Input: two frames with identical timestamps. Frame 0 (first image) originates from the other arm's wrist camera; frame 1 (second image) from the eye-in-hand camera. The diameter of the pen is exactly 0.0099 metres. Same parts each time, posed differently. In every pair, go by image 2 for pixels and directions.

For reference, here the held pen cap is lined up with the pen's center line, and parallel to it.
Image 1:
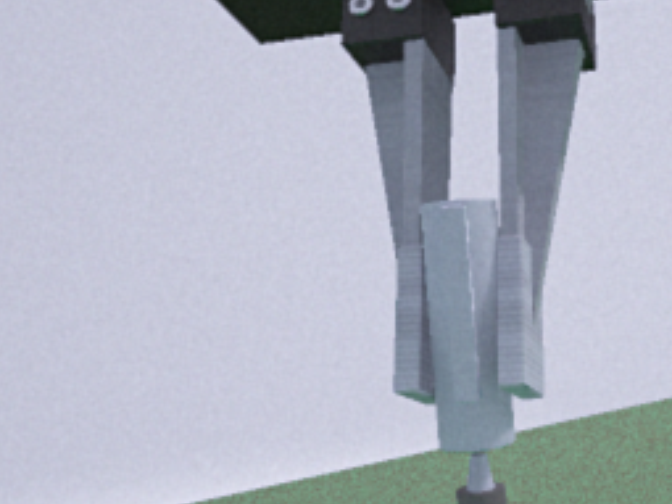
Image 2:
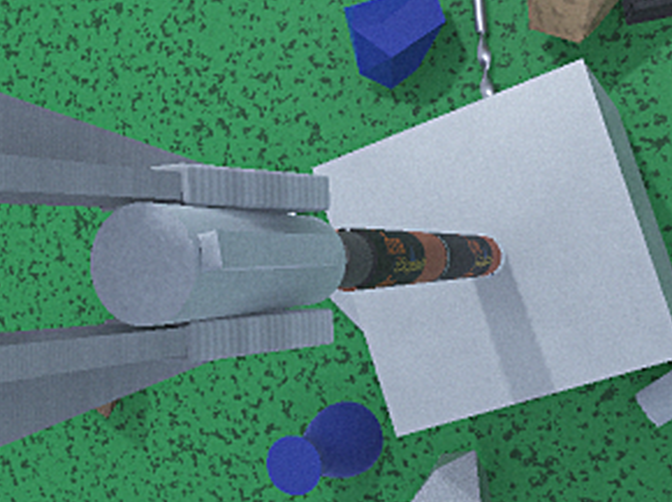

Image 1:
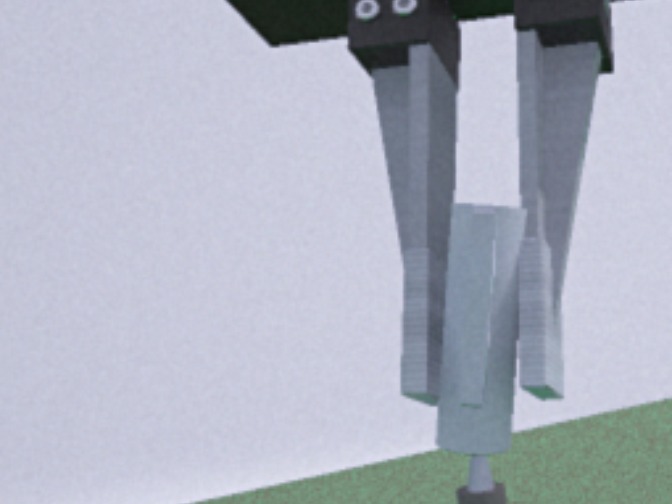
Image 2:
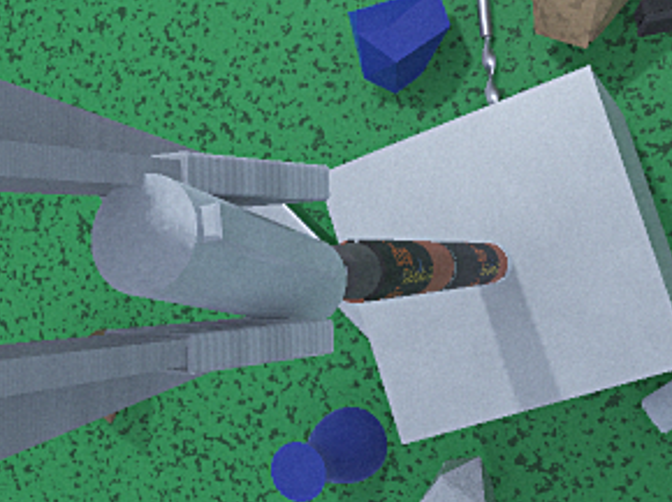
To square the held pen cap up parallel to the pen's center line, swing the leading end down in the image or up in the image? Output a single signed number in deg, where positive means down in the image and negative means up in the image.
-9
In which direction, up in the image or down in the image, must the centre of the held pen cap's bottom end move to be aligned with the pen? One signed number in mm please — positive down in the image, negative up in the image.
-1.3
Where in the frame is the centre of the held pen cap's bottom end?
[305, 282]
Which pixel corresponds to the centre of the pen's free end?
[317, 273]
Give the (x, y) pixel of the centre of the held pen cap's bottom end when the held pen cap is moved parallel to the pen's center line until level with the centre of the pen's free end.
[308, 281]

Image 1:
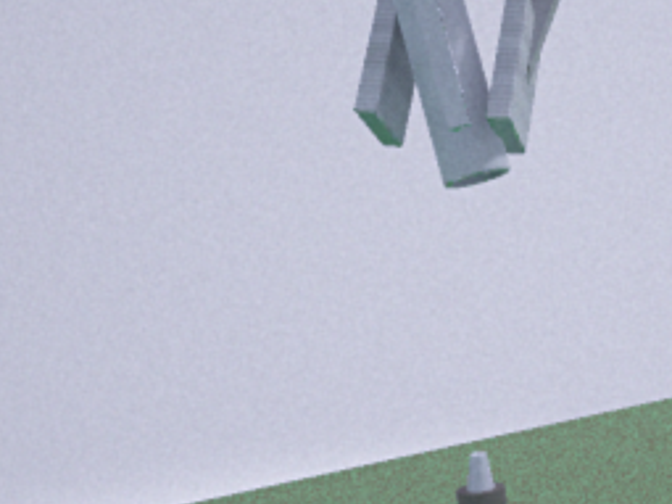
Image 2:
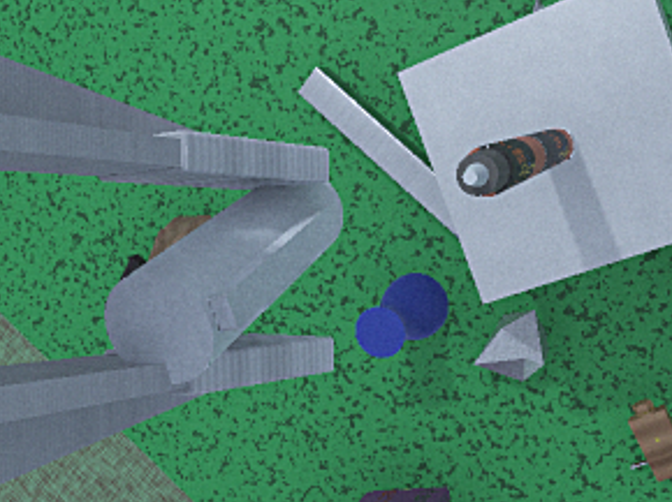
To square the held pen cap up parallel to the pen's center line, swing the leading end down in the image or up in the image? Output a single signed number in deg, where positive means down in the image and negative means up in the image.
11
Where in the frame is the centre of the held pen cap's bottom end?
[301, 210]
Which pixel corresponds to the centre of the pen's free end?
[469, 177]
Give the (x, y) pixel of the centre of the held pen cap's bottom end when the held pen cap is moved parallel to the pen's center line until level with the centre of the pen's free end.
[402, 180]

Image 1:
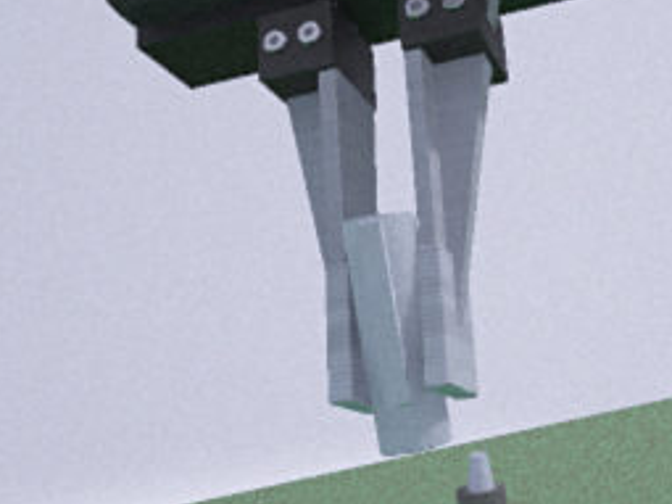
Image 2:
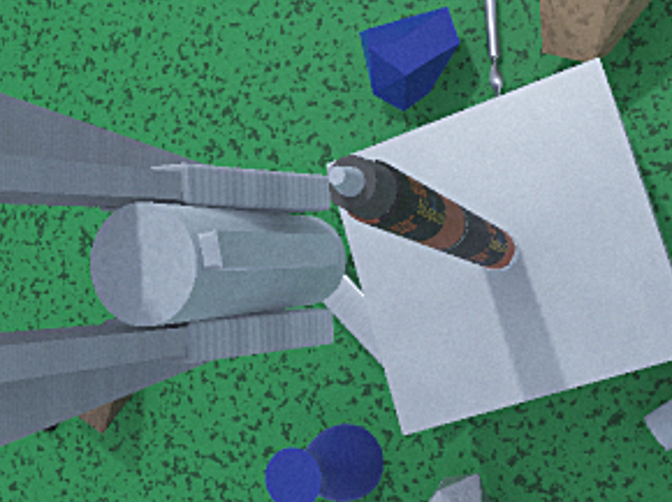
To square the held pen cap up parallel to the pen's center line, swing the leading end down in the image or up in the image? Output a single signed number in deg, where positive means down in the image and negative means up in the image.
6
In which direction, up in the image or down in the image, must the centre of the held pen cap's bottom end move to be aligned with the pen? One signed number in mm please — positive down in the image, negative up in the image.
-14.3
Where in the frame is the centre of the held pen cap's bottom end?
[305, 260]
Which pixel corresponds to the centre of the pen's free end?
[336, 175]
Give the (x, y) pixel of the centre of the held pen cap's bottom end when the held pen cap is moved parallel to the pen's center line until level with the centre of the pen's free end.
[307, 260]

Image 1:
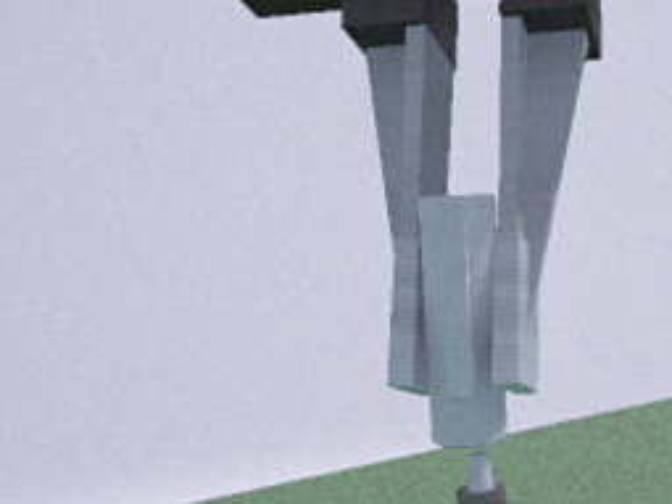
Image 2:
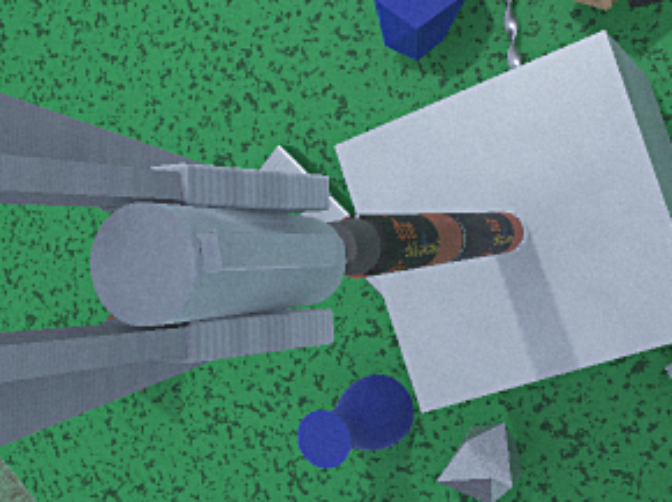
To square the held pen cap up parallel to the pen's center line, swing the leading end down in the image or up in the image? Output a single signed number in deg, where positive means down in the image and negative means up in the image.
-2
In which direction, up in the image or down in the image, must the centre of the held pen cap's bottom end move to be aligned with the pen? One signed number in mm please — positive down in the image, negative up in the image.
-1.4
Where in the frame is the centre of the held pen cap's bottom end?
[305, 260]
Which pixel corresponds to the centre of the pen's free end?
[315, 250]
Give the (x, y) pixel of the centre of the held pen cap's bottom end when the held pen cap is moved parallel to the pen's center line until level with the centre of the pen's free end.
[313, 259]
